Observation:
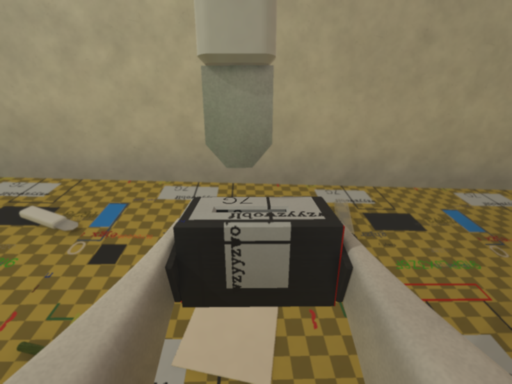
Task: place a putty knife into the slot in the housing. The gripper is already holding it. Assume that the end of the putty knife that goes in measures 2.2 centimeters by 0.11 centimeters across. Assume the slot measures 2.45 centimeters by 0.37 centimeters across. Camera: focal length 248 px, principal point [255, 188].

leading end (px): [239, 167]
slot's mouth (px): [251, 209]
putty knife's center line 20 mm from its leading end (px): [238, 105]
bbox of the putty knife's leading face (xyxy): [226, 167, 252, 167]
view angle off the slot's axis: 67 deg
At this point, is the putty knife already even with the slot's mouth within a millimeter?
no
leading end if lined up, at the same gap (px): [250, 170]
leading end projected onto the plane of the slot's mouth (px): [240, 204]
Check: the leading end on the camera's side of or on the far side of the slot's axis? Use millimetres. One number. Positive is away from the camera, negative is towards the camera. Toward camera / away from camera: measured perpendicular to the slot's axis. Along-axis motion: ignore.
4.1
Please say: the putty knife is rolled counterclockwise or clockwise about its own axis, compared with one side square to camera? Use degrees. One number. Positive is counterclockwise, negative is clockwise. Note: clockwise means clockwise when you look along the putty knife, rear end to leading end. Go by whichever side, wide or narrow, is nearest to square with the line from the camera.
-3
